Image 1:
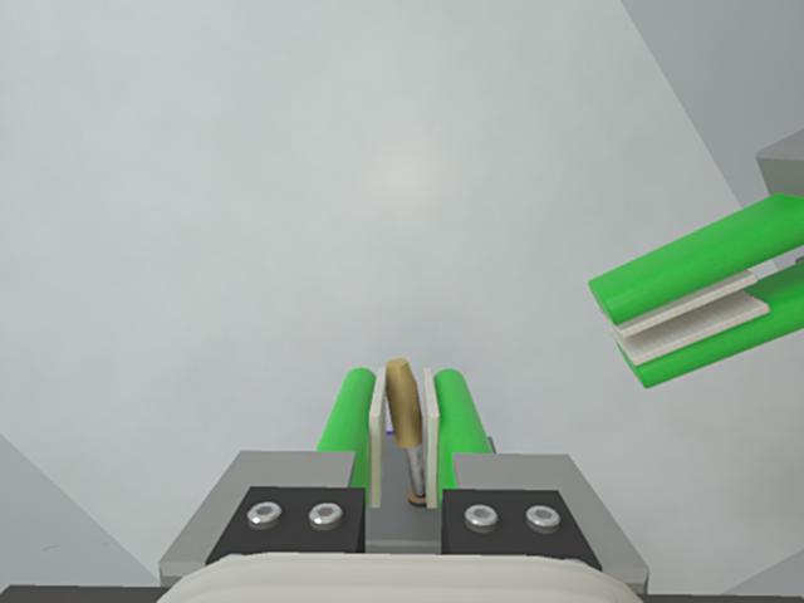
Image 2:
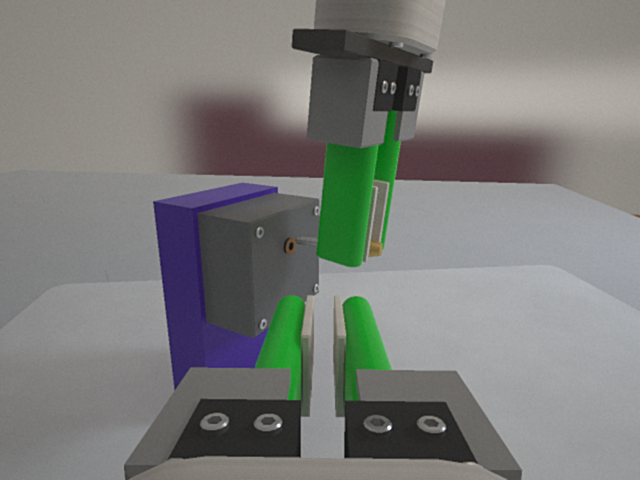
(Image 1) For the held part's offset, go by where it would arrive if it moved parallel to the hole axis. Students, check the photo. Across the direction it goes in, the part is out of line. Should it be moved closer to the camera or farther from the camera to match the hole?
Farther
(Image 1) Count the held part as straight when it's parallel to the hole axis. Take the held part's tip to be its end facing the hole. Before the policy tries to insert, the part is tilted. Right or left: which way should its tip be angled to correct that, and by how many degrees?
Left, 9 degrees
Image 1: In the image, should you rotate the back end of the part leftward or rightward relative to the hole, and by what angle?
Rightward, 9°
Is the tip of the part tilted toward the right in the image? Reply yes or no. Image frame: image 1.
yes
